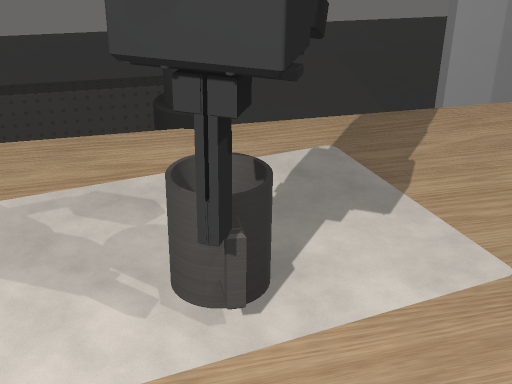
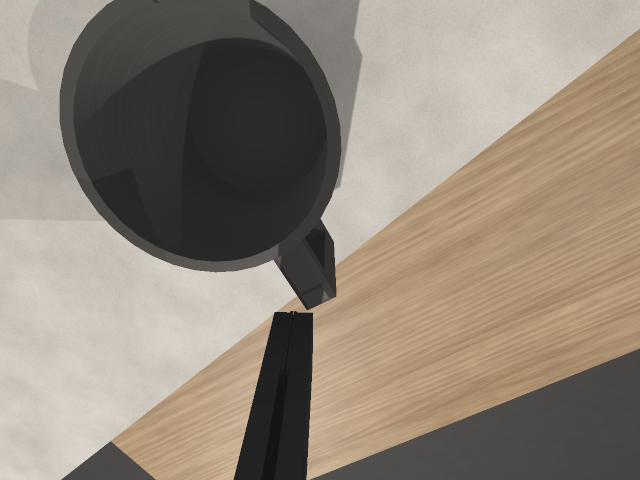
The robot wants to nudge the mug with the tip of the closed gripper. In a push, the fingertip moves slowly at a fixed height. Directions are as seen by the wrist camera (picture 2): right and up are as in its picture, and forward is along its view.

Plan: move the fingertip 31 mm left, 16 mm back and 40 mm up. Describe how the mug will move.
It slides, and turns clockwise by about 25° (seen from above).

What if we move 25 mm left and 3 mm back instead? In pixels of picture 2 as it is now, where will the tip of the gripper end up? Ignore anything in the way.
[222, 339]
